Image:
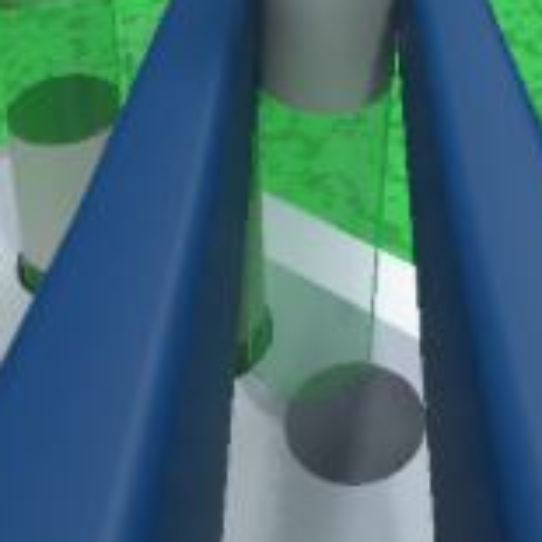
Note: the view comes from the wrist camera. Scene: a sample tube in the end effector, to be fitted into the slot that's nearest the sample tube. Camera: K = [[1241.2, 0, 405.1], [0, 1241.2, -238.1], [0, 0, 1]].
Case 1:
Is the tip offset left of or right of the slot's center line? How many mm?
left, 5.1 mm
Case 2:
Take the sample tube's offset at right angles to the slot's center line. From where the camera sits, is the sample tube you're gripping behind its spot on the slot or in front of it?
Behind
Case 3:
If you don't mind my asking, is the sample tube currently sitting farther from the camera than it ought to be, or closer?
farther
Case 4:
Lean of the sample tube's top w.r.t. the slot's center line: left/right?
right
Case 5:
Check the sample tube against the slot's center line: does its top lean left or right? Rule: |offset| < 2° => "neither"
right
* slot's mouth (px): x=355, y=420
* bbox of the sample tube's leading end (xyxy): [254, 311, 365, 402]
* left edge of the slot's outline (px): x=283, y=423
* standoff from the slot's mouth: 4.9 mm
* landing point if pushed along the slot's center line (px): x=310, y=386
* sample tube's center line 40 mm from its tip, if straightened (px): x=305, y=66
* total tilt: 3°
